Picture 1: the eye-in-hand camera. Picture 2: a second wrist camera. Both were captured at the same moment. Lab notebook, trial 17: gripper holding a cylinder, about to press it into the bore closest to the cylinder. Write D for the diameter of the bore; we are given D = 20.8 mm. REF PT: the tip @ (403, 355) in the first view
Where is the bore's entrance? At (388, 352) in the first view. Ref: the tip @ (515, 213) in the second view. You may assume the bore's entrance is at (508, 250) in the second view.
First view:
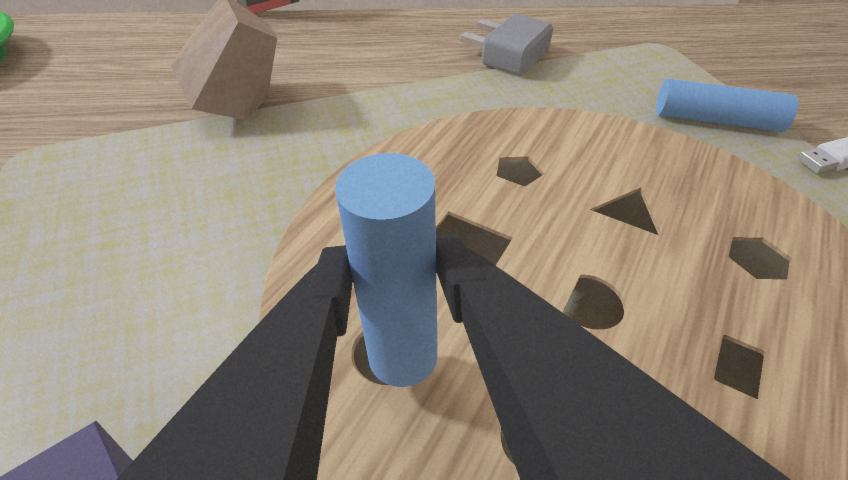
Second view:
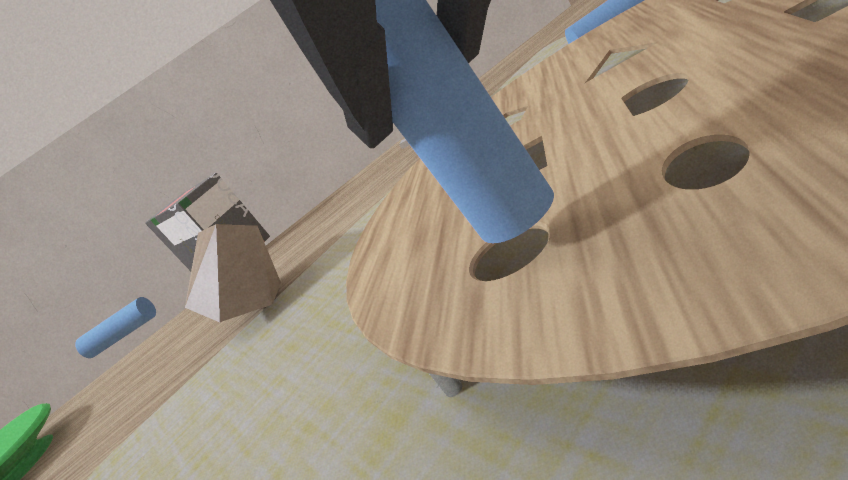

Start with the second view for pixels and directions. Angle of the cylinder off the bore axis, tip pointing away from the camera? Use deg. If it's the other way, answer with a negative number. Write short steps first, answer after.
Tip at (515, 213)
30 mm back along its center line: (440, 107)
If it were straight, that would be at (446, 102)
The difference has a component of 0.7 px nearer to the camera
At about 0.93 px/mm, that's 0.7 / 0.93 = 0.8 mm
Its tail end leans asin(0.8 / 30) = 2° that way, so its tip points further from the camera
Answer: 2
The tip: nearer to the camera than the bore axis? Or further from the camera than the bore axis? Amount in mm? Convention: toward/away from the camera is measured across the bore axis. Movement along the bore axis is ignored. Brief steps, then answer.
The second view: tip at (515, 213), bore at (508, 250)
The first view: tip at (403, 355), bore at (388, 352)
Let g be the gap along the axis, d the offset away from the second view's camera, and s the offset to the right in the second view
s ≈ 6.1 mm
In the second view it looks 6.1 mm out along the axis: 0.89 g + 0.46 d - 0.01 s = 6.1
In the first view it looks -0.9 mm out along the axis: 0.52 g + 0.81 d - 0.27 s = -0.9
Solving: g = 9.6 mm, d = -5.3 mm
Answer: 5.3 mm nearer
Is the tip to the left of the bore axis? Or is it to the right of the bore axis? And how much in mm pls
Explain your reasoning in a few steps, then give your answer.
Tip at (515, 213), bore at (508, 250)
Gap along the axis ≈ 9.7 mm
Pushed straight in, it lands at (535, 245)
Its miss has a component of 25.7 px to the right
Scale that way ≈ 4.22 px/mm
Offset = 25.7 / 4.22 = 6.1 mm
Answer: 6.1 mm right
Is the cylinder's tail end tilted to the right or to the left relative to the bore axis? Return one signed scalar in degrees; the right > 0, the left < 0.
-3
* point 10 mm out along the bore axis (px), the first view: (388, 333)
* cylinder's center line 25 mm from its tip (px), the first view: (397, 301)
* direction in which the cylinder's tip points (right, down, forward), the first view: [0.04, 0.68, 0.73]
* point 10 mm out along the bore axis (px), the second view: (487, 218)
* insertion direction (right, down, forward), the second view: [0.55, 0.76, 0.36]
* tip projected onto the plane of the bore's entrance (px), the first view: (402, 372)
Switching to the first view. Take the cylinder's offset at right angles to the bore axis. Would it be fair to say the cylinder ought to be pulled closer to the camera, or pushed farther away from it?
pushed
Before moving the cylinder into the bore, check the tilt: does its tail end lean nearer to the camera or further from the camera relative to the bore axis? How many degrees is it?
0°
